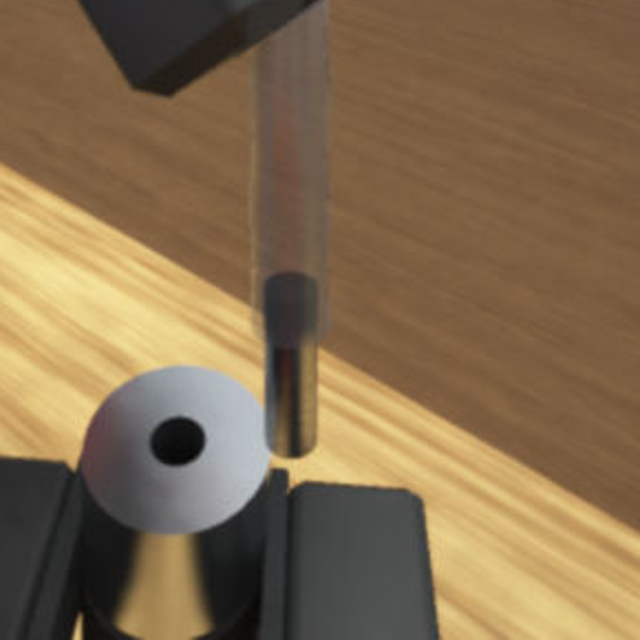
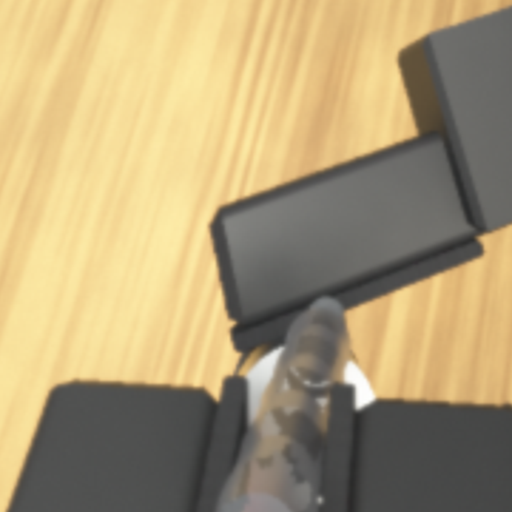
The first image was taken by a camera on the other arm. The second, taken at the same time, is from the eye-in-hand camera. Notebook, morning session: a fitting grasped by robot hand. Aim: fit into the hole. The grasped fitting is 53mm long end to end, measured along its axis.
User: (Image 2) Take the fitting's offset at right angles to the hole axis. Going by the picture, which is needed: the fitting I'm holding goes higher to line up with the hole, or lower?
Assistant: lower

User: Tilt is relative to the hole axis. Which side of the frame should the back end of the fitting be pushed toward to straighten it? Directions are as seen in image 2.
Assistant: Right

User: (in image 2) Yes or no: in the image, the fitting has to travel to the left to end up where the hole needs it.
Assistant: Yes

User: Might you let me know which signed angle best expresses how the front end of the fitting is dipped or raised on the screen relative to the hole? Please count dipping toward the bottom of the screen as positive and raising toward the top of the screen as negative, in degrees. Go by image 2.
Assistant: -6°

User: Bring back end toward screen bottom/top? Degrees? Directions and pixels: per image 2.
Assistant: Toward screen top, 6°

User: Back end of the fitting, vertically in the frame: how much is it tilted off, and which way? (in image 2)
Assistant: 6°, down
